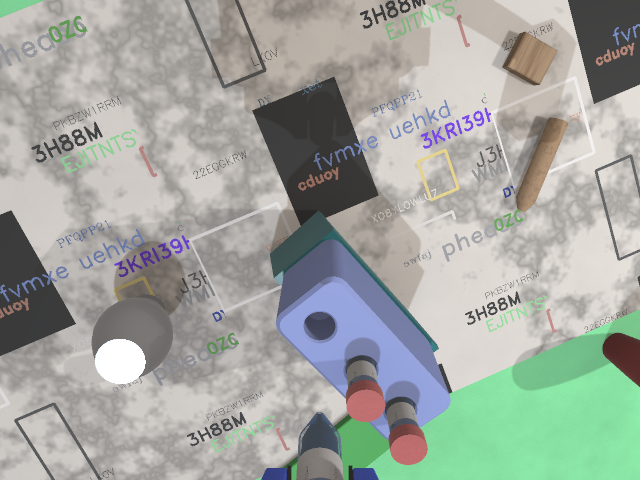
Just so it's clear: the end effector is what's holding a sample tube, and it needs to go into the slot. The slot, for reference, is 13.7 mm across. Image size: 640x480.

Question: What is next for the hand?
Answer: It's lined up and straight, so push it straight in.
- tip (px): [319, 416]
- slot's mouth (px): [319, 327]
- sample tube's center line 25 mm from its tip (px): [319, 474]
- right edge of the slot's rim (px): [335, 327]
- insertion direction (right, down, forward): [0.00, -0.33, 0.94]
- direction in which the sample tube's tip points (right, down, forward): [0.00, -0.33, 0.94]
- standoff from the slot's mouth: 59.2 mm
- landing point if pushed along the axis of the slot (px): [319, 326]
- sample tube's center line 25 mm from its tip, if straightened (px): [319, 474]
